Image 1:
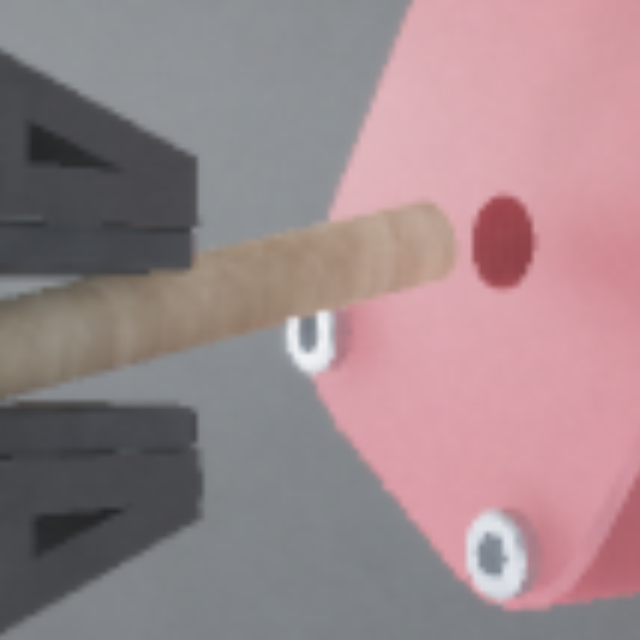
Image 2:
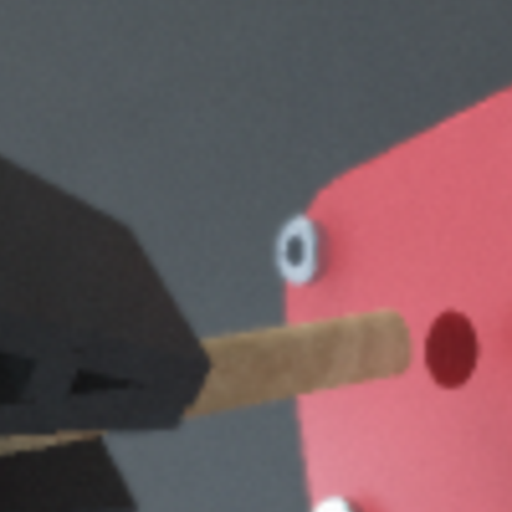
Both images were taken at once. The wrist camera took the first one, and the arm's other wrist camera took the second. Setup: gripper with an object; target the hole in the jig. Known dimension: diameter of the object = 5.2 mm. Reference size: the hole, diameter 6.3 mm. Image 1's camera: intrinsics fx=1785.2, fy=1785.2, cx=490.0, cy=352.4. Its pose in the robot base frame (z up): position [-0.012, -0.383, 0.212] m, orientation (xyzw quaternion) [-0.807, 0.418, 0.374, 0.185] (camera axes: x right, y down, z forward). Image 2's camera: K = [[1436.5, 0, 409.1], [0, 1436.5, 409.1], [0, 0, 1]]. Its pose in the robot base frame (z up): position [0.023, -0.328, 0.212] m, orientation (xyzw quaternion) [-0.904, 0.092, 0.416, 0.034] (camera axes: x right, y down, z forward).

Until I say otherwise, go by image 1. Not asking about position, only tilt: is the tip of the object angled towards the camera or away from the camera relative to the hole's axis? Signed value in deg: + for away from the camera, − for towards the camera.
1
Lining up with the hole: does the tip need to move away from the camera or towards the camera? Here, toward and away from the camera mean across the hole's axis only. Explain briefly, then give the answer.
Image 1: tip at (429, 241), hole at (502, 242)
Image 2: tip at (393, 342), hole at (450, 350)
Let g be the gap along the axis, d the offset away from image 1's camera, and s the offset downward in image 1
s ≈ 0.1 mm
In image 1 it looks 4.6 mm out along the axis: 0.76 g + 0.66 d = 4.6
In image 2 it looks -0.5 mm across the axis (down is positive): -0.7 d + 0.71 s = -0.5
Solving: g = 5.3 mm, d = 0.8 mm
Answer: towards
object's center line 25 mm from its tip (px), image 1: (82, 328)
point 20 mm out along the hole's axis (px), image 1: (240, 233)
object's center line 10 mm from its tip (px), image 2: (278, 363)
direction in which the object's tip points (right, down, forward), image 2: [0.83, -0.18, 0.53]
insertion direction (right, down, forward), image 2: [0.76, -0.01, 0.65]
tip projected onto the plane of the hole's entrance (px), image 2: (445, 343)
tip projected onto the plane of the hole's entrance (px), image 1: (494, 243)
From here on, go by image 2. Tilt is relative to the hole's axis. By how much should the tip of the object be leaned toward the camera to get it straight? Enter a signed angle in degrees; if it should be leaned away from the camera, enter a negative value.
-8°
